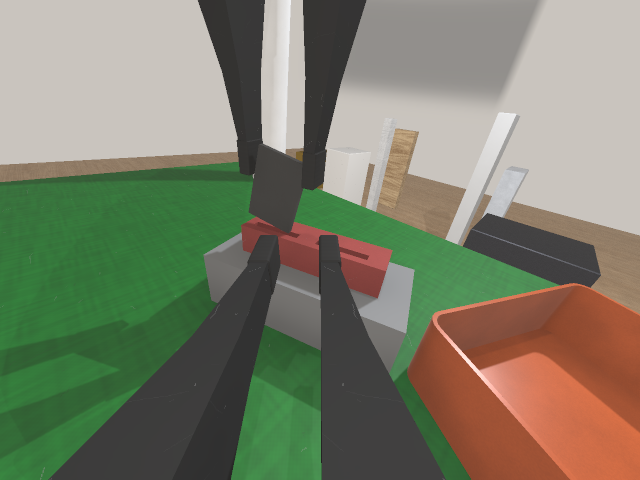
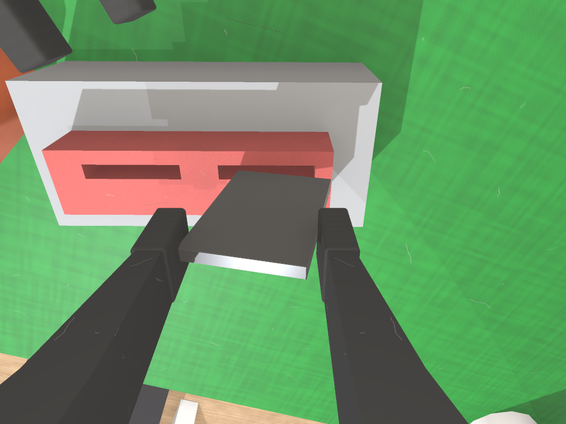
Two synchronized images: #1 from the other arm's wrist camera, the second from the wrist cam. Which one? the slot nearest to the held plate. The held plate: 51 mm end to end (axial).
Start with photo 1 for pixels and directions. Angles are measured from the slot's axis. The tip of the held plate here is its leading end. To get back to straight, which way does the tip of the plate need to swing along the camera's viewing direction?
Toward the camera
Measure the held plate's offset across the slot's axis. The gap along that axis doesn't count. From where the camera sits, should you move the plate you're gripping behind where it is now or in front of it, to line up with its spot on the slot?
In front
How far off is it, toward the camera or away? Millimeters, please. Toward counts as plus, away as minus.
-4 mm
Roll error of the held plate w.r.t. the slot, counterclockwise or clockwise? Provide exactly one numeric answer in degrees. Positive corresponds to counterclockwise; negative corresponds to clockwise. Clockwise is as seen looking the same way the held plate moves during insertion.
0
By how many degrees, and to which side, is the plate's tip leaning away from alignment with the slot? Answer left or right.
10 degrees, left
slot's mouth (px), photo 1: x=276, y=229
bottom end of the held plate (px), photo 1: x=269, y=222
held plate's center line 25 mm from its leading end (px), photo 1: x=276, y=191
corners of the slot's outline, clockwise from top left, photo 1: x=253, y=224, x=258, y=221, x=300, y=234, x=296, y=238
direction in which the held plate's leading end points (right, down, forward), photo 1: [-0.30, 0.78, 0.55]
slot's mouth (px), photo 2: x=266, y=172
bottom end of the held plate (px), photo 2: x=283, y=179
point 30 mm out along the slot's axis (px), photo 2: x=262, y=214
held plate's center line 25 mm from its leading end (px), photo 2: x=265, y=213
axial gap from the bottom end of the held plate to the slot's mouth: 0.4 cm
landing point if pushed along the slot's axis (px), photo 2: x=283, y=175
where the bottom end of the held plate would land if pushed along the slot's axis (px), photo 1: x=269, y=226
